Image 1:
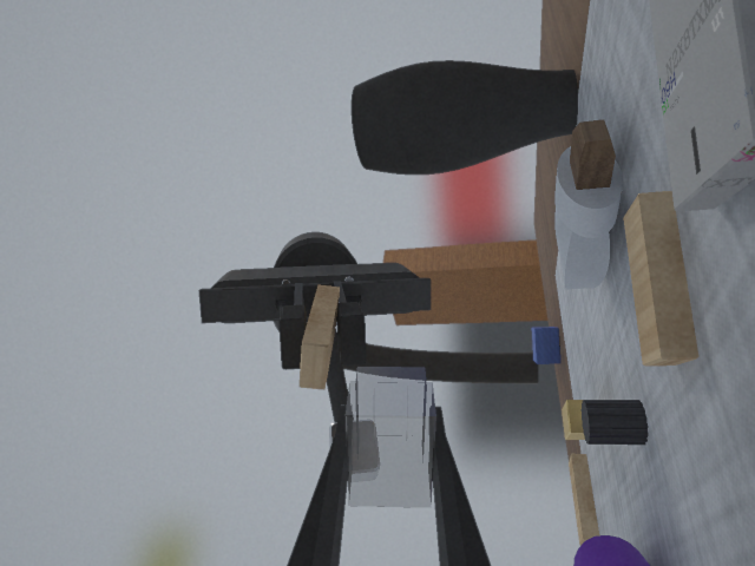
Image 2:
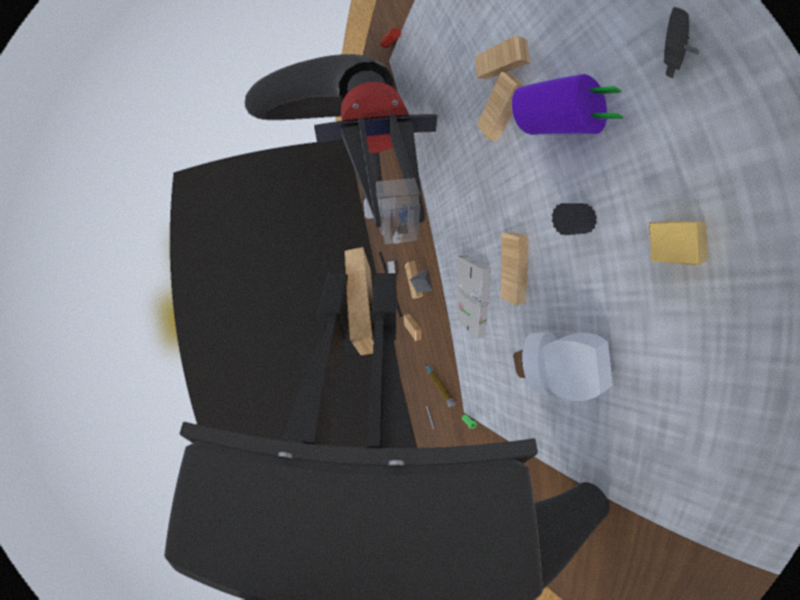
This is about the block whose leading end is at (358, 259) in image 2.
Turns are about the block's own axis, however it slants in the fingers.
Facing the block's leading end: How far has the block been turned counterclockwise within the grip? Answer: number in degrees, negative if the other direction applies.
-6
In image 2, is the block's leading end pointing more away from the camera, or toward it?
Away
